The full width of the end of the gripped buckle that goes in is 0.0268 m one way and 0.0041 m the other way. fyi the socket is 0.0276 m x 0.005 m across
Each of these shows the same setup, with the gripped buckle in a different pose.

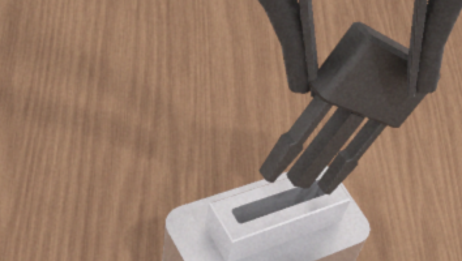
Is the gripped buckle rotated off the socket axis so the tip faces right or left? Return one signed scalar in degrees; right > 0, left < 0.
-19

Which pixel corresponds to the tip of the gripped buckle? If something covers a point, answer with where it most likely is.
x=296, y=183

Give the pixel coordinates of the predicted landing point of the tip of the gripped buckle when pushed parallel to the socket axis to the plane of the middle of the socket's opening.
x=287, y=208

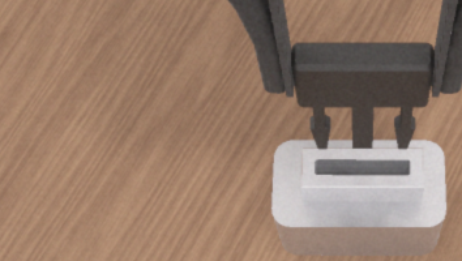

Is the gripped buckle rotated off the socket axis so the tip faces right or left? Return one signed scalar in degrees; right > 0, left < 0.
0

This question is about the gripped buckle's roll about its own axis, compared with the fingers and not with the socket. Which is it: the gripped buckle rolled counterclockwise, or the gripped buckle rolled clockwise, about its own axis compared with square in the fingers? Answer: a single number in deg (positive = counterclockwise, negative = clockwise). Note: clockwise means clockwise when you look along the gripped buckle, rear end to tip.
0

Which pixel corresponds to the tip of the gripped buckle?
x=362, y=142

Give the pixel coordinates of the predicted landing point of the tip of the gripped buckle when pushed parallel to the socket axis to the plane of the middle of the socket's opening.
x=362, y=167

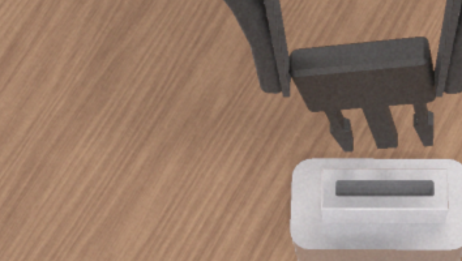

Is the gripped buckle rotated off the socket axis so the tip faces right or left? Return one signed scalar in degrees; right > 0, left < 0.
11

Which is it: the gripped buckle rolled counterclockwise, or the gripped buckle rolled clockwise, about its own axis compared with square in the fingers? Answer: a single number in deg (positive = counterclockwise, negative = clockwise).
-1

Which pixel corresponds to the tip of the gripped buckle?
x=388, y=142

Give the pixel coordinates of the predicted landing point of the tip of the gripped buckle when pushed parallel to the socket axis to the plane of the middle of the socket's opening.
x=386, y=161

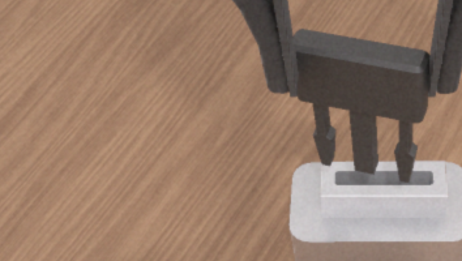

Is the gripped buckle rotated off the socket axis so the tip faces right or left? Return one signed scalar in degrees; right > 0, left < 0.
2

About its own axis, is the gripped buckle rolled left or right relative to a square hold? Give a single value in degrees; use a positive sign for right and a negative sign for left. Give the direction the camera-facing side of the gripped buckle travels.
-17

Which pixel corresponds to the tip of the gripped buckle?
x=366, y=167

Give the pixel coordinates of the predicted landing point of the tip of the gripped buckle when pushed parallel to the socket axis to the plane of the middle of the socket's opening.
x=366, y=192

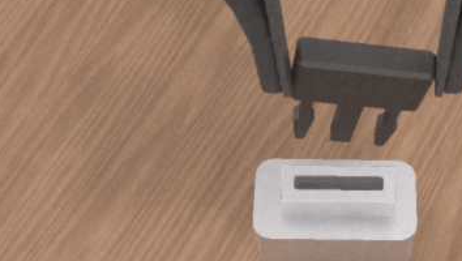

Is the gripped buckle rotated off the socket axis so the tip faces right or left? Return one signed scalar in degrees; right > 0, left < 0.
-9

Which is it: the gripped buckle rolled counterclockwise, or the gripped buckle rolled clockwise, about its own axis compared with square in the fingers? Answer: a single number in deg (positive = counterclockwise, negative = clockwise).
-1

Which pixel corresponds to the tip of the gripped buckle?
x=339, y=135

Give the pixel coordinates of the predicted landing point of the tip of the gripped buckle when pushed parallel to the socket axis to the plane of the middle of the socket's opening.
x=339, y=189

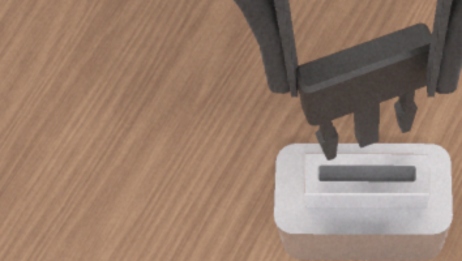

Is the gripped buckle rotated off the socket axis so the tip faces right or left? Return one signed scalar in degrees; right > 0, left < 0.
1

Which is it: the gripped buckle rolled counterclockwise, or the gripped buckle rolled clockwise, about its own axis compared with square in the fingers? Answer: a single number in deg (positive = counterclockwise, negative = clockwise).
22

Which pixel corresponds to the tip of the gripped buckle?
x=366, y=139

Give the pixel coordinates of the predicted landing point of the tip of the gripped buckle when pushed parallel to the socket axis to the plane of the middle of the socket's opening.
x=366, y=156

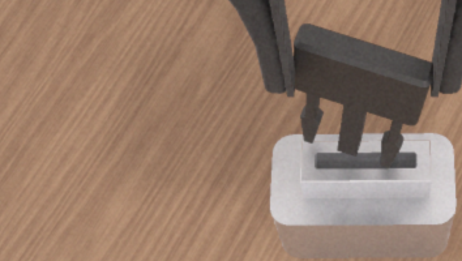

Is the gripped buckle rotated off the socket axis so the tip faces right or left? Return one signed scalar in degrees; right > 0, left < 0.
-7

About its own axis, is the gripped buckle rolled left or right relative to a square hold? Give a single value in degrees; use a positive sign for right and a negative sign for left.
-16

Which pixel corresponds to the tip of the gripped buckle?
x=348, y=148

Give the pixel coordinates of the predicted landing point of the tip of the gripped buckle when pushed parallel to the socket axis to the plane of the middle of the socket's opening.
x=349, y=153

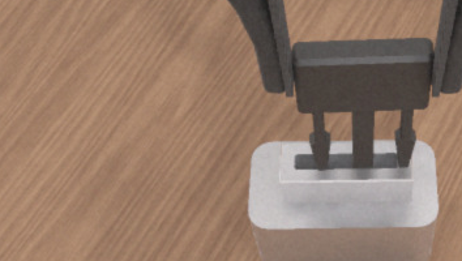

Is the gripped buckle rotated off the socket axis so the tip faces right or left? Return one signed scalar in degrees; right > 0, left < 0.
0

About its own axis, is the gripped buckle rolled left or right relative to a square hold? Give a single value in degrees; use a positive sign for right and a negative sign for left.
3

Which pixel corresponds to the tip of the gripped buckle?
x=362, y=162

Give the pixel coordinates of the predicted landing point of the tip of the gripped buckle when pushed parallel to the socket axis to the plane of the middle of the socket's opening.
x=362, y=163
